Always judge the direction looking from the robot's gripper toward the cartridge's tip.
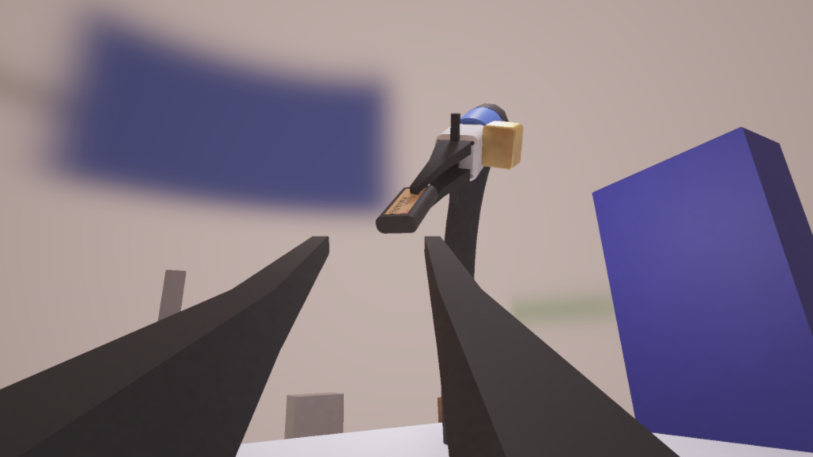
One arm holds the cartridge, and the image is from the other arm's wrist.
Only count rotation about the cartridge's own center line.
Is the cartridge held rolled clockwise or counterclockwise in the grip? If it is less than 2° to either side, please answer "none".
clockwise

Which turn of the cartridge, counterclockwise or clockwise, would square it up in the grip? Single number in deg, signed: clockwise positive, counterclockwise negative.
-9
